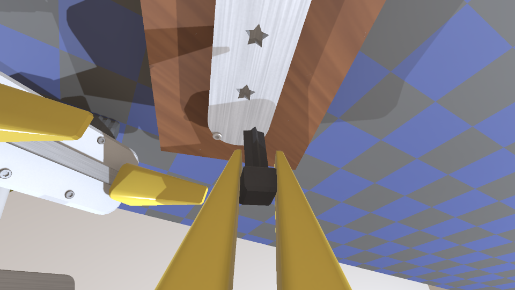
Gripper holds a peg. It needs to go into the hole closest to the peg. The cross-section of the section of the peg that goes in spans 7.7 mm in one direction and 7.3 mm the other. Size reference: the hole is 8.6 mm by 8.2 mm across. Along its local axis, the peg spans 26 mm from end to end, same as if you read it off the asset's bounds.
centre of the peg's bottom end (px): (252, 133)
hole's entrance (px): (245, 92)
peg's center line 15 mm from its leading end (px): (255, 167)
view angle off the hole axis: 37 deg
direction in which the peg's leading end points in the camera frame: [-0.07, -0.75, 0.65]
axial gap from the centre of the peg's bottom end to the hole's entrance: 24 mm
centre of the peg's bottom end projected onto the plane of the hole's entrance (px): (255, 93)

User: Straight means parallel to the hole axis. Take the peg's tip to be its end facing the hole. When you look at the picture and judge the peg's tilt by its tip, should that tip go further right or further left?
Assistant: The tip should go further right.

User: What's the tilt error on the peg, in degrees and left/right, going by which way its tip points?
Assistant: 6° left

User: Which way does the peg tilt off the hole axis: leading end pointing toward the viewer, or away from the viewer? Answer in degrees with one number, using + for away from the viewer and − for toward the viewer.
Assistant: -1

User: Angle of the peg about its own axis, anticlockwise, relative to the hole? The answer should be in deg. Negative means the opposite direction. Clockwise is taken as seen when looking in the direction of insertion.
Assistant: -1
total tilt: 6 deg
